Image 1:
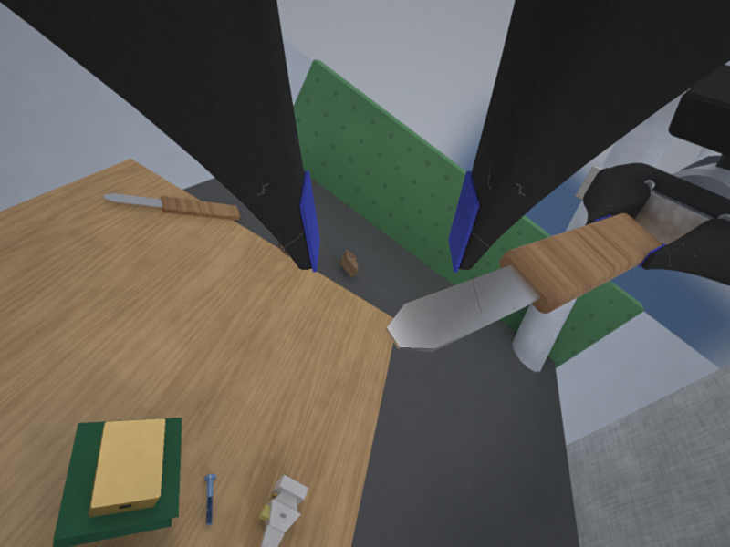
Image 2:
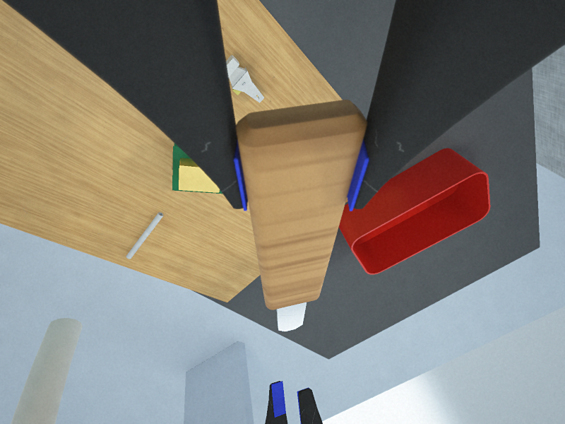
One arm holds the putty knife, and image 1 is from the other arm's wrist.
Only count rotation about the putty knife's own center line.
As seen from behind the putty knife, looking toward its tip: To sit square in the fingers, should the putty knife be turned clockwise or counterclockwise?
clockwise
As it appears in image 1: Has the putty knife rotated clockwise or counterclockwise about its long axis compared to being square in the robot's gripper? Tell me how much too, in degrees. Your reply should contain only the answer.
13° clockwise
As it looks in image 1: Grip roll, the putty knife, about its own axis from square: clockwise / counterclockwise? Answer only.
clockwise
